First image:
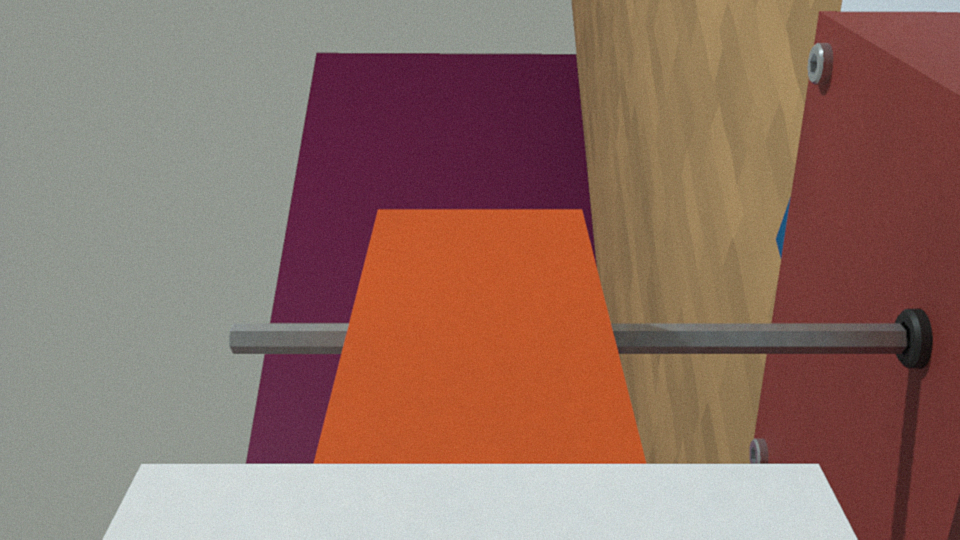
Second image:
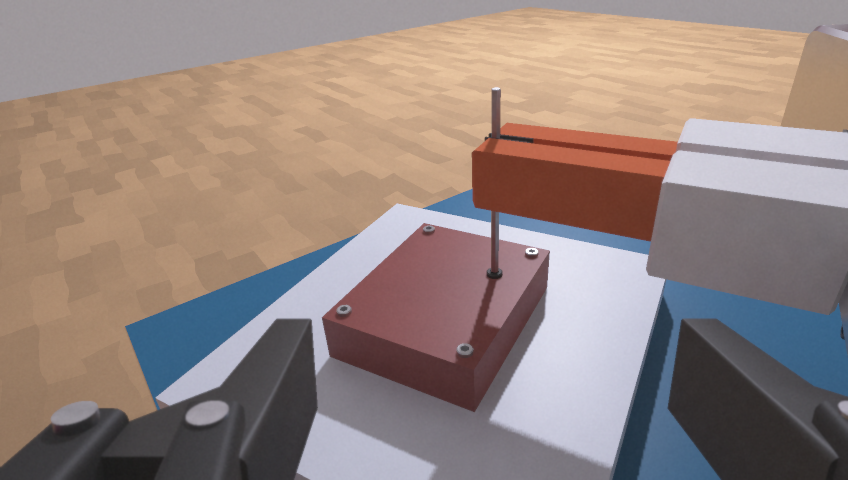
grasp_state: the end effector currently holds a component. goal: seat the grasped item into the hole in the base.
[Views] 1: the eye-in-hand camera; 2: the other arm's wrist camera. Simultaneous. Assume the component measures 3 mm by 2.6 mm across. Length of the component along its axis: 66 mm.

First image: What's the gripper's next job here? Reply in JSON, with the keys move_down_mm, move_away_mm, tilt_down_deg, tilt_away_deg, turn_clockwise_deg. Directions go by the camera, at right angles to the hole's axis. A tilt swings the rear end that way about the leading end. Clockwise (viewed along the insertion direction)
{"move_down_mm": 0.0, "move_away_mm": 0.0, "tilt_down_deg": 0, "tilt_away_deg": 0, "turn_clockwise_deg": 0}
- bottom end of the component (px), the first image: x=902, y=338
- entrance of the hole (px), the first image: x=903, y=338
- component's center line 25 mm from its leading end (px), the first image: x=649, y=338
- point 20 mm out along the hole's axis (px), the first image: x=701, y=337
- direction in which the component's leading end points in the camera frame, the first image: [1.00, 0.00, 0.00]
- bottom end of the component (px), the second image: x=494, y=270
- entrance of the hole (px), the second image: x=494, y=271
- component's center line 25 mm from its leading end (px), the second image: x=495, y=210
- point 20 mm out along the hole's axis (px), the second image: x=495, y=223
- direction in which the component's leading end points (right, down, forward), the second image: [0.06, 0.85, 0.52]
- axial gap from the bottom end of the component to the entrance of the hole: 0 mm
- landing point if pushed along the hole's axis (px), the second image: x=494, y=271
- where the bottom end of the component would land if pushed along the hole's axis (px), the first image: x=903, y=338
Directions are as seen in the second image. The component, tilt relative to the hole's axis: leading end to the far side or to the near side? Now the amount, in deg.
0°
